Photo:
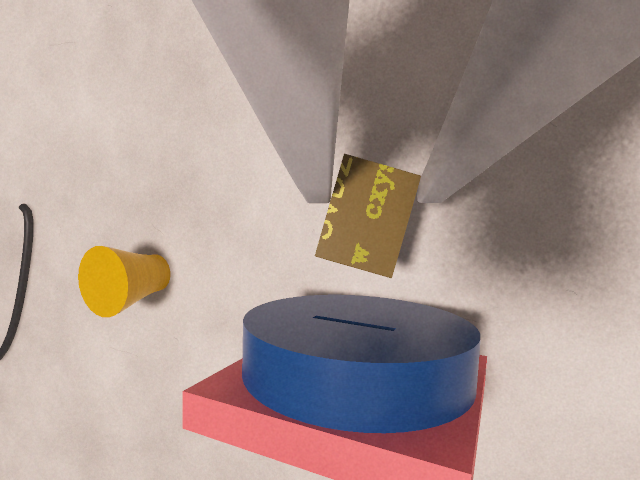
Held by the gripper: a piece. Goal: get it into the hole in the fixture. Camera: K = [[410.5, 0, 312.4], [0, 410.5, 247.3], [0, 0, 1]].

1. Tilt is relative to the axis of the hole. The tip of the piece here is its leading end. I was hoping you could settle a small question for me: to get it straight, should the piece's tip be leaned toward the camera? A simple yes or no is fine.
No
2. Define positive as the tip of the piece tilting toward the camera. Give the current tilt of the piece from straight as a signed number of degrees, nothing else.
7
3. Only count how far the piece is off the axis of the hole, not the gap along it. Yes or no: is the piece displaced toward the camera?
No
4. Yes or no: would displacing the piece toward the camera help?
Yes
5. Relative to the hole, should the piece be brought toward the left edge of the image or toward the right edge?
It should be brought toward the right edge.
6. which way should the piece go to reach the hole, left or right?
right
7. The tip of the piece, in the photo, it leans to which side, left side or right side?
left
